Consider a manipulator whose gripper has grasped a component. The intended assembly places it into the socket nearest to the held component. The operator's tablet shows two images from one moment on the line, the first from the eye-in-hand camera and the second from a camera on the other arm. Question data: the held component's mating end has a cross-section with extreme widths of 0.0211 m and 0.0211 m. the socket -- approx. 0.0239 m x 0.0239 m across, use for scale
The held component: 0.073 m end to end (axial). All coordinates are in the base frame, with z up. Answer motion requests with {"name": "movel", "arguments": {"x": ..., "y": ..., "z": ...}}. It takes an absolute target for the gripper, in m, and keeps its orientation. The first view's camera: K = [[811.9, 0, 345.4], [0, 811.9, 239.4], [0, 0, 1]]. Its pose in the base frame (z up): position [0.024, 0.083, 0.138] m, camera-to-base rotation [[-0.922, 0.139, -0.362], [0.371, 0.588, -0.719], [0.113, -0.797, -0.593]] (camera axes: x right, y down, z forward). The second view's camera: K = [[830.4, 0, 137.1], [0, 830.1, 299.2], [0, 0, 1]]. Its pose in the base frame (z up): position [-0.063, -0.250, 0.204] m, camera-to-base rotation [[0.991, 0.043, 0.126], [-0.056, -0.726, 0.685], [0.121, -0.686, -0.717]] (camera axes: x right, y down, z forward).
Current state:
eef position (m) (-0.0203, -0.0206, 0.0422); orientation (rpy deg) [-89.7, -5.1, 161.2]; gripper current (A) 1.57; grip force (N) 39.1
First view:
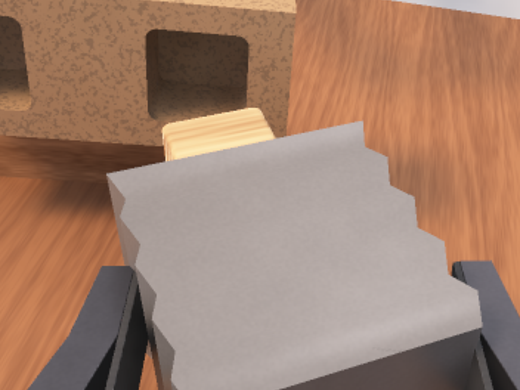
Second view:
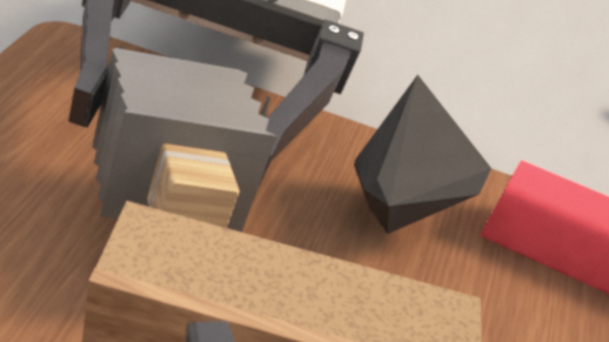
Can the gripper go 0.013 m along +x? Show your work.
Now at (-0.0203, -0.0206, 0.0422)
Move by (0.0130, 0.0000, 0.0000)
x: -0.0203 + 0.0130 = -0.0073
y: -0.0206 + 0.0000 = -0.0206
z: 0.0422 + 0.0000 = 0.0422
=> {"name": "movel", "arguments": {"x": -0.0073, "y": -0.0206, "z": 0.0422}}
